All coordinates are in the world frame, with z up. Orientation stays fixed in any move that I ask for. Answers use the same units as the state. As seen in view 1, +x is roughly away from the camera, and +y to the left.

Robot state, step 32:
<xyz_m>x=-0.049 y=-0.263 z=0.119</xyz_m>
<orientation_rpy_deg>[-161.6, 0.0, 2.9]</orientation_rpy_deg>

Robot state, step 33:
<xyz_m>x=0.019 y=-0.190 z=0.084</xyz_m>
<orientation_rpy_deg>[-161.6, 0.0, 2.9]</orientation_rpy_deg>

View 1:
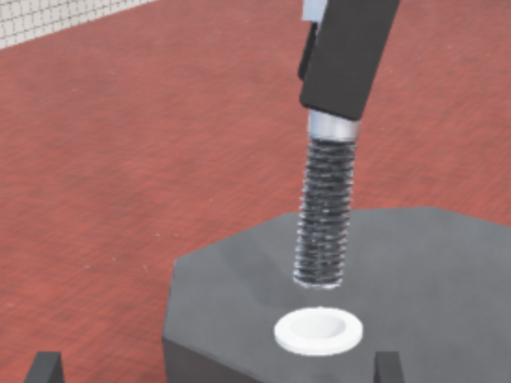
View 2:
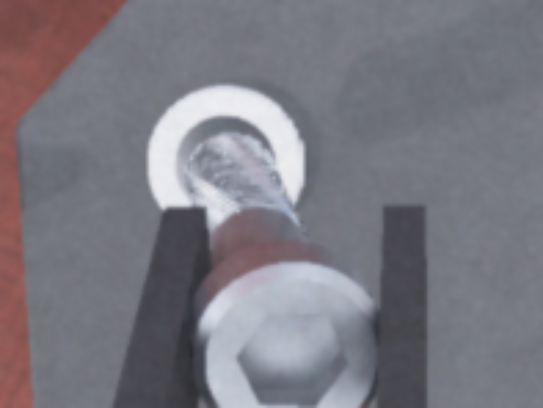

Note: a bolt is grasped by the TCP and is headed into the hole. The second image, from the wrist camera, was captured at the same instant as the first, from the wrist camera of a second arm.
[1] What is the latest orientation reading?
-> [-161.6, 0.0, 2.9]
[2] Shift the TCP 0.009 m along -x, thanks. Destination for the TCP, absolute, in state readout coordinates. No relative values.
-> x=0.010 y=-0.190 z=0.084
